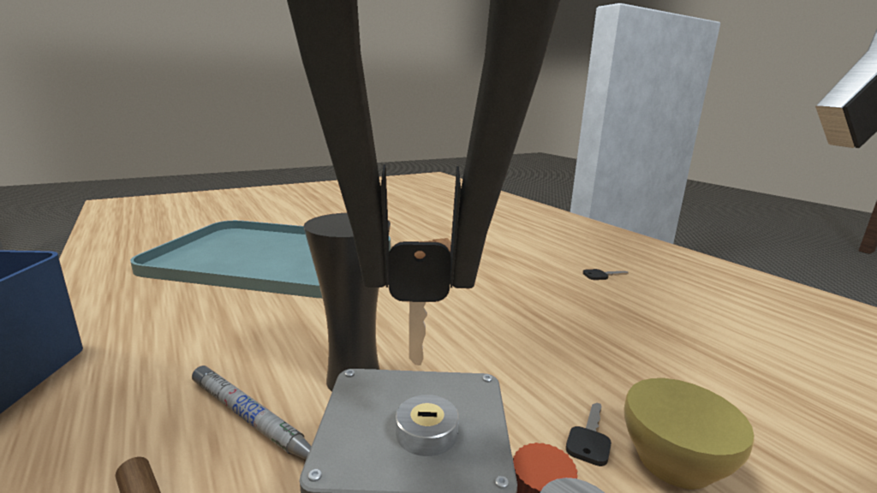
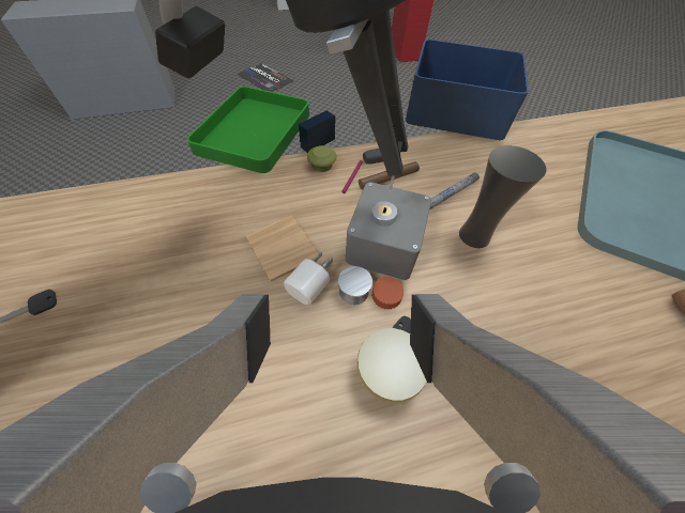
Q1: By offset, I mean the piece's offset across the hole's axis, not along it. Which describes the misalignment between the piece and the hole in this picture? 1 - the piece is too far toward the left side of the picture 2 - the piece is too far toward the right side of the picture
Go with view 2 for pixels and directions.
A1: 2
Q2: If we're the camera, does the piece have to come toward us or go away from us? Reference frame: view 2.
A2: toward us
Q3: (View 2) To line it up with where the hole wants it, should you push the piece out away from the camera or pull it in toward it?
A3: Pull in
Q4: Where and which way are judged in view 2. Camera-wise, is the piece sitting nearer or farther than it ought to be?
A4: farther
